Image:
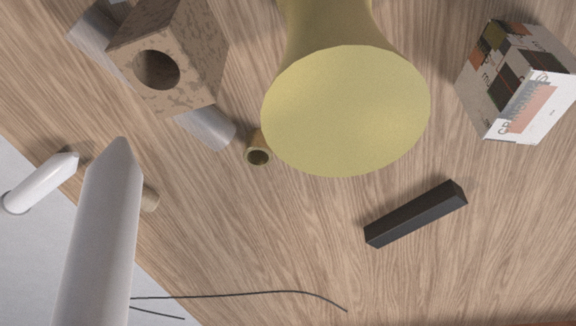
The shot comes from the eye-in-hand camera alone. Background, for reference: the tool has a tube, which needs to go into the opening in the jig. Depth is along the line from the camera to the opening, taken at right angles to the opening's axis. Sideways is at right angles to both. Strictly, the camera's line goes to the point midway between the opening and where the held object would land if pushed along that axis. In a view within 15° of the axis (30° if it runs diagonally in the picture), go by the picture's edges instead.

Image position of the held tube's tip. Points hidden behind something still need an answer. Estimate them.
(121, 140)
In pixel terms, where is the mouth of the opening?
(156, 70)
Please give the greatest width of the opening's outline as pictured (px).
51 px
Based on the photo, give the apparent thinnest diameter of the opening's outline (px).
37 px
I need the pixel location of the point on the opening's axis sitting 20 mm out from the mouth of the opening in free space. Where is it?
(143, 98)
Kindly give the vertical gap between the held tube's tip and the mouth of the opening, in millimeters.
35.0 mm
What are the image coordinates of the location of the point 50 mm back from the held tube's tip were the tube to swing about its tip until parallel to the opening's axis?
(66, 256)
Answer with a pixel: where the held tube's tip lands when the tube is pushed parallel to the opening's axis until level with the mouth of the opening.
(145, 87)
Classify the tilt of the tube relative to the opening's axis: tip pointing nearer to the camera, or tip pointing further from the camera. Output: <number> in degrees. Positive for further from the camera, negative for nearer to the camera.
-0.2
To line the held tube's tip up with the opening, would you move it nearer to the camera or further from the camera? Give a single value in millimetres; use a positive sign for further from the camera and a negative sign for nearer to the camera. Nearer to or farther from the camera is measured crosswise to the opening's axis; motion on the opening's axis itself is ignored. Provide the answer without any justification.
-11.1
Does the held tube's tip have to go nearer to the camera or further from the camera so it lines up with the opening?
nearer
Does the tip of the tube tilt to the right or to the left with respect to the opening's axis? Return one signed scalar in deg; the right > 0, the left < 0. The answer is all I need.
-10.7
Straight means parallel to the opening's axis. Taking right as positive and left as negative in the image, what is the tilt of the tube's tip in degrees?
-10.7°
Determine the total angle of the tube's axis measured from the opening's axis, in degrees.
10.7°
